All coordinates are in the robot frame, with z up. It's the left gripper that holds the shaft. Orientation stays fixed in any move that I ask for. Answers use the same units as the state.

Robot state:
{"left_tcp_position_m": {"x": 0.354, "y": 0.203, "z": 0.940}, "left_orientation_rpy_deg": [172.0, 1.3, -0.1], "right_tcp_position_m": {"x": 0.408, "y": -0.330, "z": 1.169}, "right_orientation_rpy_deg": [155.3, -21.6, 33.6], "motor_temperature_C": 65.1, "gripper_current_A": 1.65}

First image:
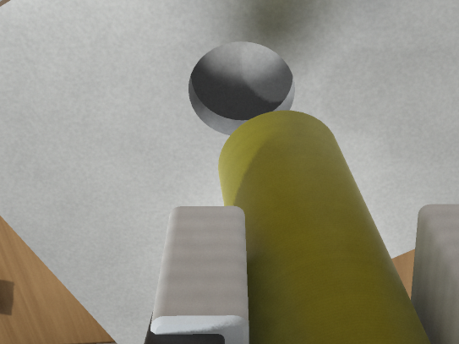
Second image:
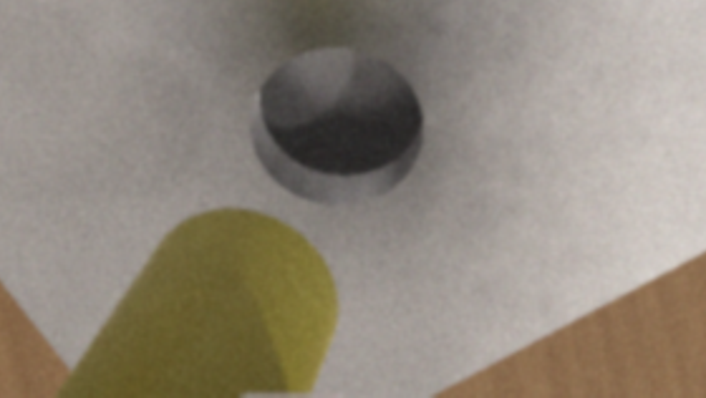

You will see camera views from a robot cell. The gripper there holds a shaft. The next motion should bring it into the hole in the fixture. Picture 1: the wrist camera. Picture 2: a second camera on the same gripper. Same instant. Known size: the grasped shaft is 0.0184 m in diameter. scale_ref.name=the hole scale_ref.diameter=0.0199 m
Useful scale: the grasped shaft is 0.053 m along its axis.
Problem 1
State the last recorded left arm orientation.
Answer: [172.0, 1.3, -0.1]
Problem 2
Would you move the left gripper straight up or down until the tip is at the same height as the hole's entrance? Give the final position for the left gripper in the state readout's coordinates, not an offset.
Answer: {"x": 0.354, "y": 0.203, "z": 0.912}
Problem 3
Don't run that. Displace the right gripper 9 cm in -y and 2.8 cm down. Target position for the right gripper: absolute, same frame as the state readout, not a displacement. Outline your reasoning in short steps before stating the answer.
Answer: Now at {"x": 0.408, "y": -0.330, "z": 1.169}
Move by {"x": 0.000, "y": -0.090, "z": -0.028}
x: 0.408 + 0.000 = 0.408
y: -0.330 - 0.090 = -0.420
z: 1.169 - 0.028 = 1.141
Final answer: {"x": 0.408, "y": -0.420, "z": 1.141}
